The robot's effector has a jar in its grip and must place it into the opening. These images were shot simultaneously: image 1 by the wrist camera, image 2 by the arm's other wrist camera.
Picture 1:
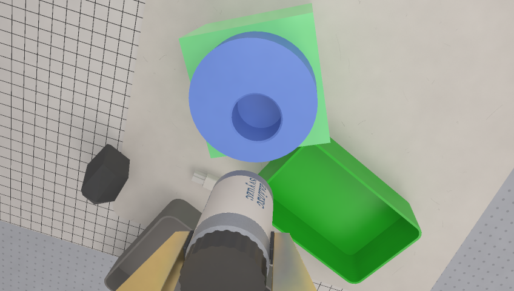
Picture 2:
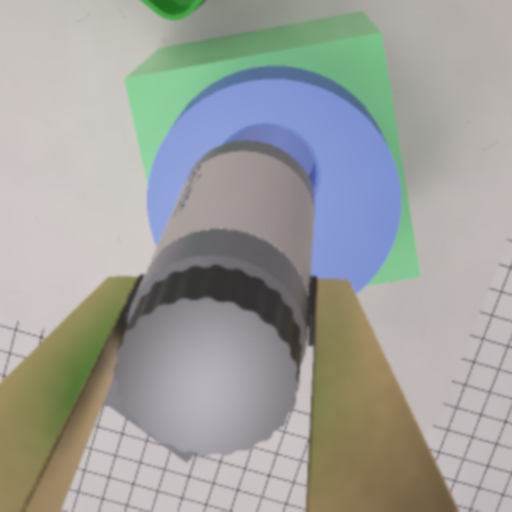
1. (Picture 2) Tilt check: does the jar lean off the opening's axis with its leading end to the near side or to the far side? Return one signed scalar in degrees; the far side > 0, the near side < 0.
-7
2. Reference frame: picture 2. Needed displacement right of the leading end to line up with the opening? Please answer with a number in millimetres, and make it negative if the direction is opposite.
4.4
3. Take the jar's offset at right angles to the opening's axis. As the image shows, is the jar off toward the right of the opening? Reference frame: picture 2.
No
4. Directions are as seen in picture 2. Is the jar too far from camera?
No
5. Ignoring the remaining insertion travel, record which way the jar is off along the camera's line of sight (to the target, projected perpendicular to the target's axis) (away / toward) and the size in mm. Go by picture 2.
Toward, 18.2 mm
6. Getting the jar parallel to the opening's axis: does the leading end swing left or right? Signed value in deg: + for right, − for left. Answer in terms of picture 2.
-2
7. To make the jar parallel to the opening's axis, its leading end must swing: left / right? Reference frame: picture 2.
Left
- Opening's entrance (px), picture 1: (255, 118)
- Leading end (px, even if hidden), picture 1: (242, 197)
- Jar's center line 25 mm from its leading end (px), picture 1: (237, 218)
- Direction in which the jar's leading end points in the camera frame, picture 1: [0.07, -0.30, 0.95]
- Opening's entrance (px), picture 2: (266, 175)
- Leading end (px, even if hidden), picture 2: (249, 199)
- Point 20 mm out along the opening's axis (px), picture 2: (264, 191)
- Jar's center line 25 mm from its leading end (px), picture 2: (239, 241)
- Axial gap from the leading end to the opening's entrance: 84.8 mm
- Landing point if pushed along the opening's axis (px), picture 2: (261, 128)
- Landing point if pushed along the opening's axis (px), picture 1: (258, 141)
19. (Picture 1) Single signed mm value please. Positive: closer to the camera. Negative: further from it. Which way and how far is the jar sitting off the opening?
-17.2
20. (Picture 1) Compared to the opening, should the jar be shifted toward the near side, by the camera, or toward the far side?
Toward the near side, 17.2 mm.
